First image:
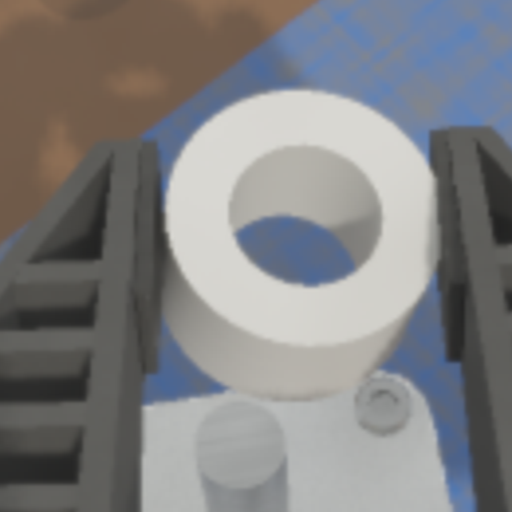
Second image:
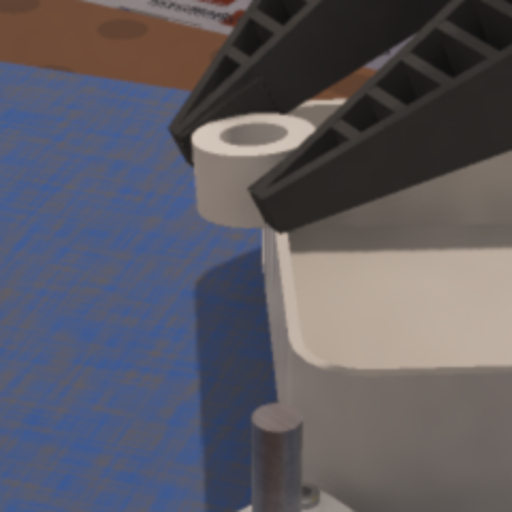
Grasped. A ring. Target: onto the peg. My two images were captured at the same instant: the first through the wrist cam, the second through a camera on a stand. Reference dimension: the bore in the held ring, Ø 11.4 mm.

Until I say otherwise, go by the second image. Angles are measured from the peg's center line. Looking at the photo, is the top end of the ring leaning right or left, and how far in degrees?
Left, 3.9°

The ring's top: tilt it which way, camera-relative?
Toward the camera.

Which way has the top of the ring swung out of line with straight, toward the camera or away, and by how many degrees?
Away from the camera, 6.8°

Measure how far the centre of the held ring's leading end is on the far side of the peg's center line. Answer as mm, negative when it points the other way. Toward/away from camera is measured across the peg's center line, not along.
4.2

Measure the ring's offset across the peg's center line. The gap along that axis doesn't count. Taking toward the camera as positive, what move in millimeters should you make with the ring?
4.2 mm
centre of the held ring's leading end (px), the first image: [285, 280]
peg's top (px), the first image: [239, 444]
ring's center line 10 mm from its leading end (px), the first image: [301, 229]
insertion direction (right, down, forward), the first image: [0.04, 0.42, 0.91]
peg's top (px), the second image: [277, 417]
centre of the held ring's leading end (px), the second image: [258, 206]
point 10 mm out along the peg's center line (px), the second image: [277, 369]
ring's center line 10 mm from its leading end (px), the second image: [254, 150]
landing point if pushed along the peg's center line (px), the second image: [258, 404]
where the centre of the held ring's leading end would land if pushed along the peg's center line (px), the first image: [294, 437]
